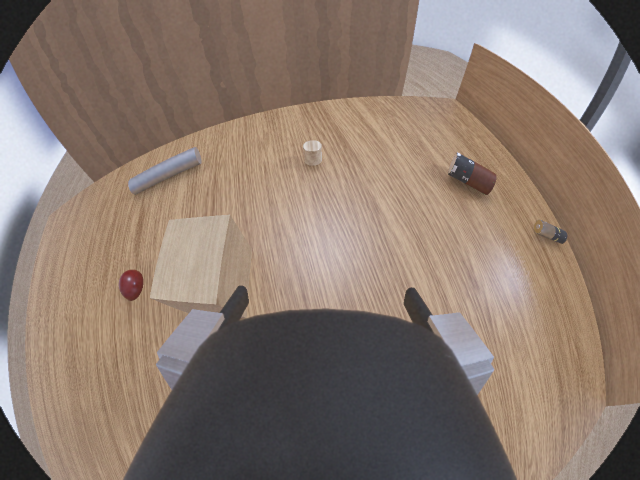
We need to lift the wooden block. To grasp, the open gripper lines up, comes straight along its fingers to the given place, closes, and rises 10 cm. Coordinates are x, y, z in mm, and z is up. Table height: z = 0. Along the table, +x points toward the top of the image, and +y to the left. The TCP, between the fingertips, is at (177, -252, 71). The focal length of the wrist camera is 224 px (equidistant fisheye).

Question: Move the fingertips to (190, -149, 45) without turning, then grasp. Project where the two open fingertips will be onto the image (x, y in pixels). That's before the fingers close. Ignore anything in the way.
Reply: (152, 278) and (242, 287)

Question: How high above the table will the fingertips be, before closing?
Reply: 45 mm

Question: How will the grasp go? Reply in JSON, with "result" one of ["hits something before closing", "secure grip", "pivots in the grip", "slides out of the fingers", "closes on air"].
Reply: {"result": "secure grip"}

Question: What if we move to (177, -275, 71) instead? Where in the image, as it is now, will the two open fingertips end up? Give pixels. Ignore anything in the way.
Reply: (287, 295) and (438, 293)

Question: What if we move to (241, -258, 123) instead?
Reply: (249, 145) and (418, 147)

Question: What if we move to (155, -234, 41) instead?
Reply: (235, 333) and (365, 339)

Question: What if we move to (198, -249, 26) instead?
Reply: (266, 281) and (378, 283)
